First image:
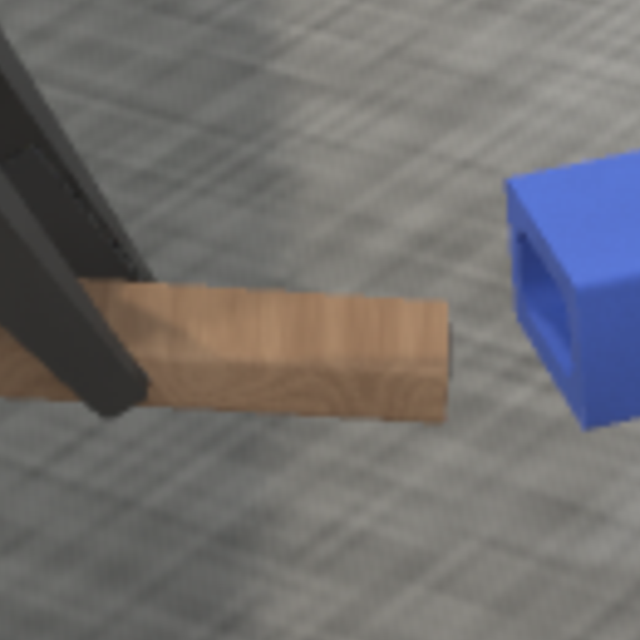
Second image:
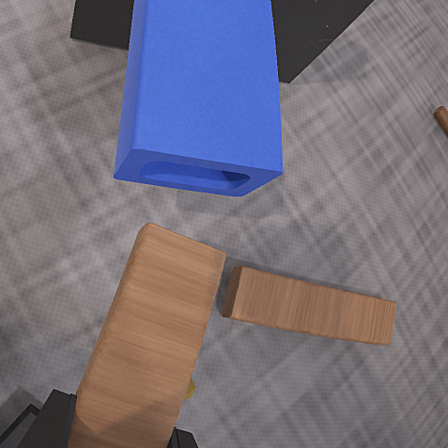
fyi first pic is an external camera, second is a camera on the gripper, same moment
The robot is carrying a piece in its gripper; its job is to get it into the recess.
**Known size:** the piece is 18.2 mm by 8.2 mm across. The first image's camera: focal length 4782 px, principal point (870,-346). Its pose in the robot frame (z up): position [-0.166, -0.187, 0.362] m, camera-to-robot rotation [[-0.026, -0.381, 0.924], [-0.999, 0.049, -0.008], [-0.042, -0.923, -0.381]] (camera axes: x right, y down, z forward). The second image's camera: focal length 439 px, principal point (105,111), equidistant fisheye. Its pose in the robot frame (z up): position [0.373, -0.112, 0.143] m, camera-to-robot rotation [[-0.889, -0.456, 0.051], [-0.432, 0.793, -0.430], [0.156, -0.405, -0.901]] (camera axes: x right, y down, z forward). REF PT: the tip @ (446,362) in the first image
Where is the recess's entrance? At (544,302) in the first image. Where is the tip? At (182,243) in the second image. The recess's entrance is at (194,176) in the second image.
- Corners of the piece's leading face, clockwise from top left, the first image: (448,296), (450,370), (444,429), (443,354)
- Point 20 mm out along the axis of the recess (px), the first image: (389,337)
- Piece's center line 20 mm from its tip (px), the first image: (284,352)
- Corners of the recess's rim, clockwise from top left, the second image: (149,158), (256,175), (231,190), (135,176)
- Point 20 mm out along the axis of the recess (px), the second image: (187,274)
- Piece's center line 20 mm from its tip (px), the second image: (152,334)
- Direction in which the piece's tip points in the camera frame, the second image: [0.34, -0.74, 0.57]
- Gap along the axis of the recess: 13 mm
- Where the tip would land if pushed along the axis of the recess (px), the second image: (186,183)
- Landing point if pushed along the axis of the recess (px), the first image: (547,339)
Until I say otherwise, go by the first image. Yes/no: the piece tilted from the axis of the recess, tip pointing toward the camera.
Yes
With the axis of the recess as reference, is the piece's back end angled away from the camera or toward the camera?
Away
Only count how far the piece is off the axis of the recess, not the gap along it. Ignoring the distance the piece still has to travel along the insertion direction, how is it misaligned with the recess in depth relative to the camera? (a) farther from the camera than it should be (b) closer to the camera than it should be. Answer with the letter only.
a
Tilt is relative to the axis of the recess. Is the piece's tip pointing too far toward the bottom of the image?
Yes
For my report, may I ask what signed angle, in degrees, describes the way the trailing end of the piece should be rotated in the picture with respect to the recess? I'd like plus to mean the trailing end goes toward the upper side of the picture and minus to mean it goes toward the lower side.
-16°
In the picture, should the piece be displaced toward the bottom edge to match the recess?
No
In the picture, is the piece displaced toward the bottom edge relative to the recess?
Yes
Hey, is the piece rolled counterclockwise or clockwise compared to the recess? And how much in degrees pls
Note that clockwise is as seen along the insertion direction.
1° clockwise
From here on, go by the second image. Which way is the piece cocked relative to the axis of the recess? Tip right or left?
Right
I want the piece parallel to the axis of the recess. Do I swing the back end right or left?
Right
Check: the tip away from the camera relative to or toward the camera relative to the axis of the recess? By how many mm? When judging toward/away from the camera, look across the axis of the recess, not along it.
5 mm away
